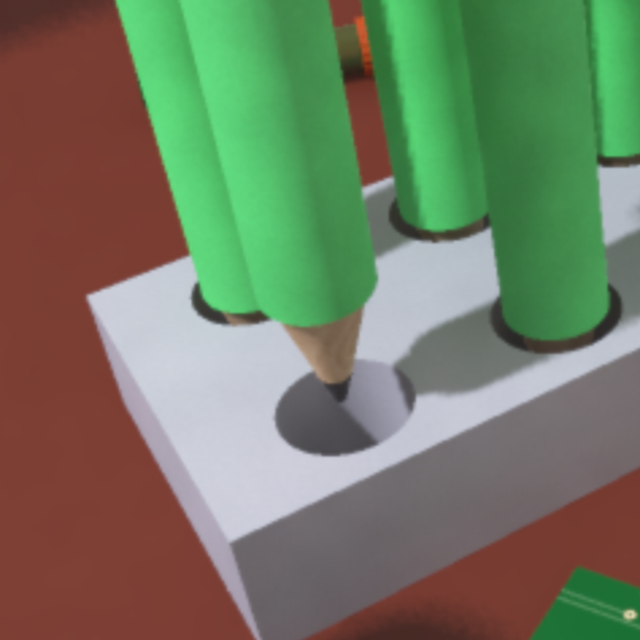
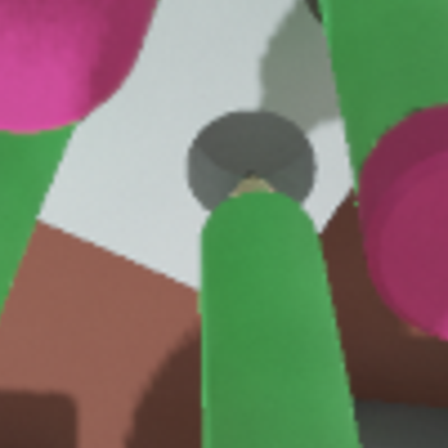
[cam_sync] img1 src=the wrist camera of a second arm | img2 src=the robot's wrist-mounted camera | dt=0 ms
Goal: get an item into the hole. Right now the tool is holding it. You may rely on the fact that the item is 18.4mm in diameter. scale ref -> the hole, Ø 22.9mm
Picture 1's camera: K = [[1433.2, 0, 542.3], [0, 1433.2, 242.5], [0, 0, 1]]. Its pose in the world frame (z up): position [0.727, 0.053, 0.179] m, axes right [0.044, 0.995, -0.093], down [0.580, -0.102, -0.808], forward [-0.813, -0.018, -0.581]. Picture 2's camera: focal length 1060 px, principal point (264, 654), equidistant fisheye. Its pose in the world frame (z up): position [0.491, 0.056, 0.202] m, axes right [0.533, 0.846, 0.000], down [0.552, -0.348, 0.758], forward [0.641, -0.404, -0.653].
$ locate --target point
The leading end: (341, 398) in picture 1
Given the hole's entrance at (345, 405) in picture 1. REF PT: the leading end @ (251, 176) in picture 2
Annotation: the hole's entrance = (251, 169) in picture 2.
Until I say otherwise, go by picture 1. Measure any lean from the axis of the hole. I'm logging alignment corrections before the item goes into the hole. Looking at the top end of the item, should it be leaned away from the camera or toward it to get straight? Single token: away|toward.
away

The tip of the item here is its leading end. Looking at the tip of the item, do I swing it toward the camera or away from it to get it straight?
Toward

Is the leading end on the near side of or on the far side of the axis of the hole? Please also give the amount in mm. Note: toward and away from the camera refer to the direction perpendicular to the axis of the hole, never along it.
0.4 mm to the near side

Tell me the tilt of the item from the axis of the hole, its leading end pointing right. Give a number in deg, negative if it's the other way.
-1
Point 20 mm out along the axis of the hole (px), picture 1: (322, 309)
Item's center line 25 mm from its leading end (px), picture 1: (315, 280)
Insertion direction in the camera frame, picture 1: [0.09, 0.81, 0.58]
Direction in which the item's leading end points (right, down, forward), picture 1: [0.06, 0.77, 0.63]
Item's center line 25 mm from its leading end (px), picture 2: (259, 245)
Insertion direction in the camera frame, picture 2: [0.00, -0.76, 0.65]
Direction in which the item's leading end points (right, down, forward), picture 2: [-0.06, -0.78, 0.62]
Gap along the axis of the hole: 2.1 mm
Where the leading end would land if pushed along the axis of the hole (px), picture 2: (251, 171)
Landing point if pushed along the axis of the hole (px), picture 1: (343, 407)
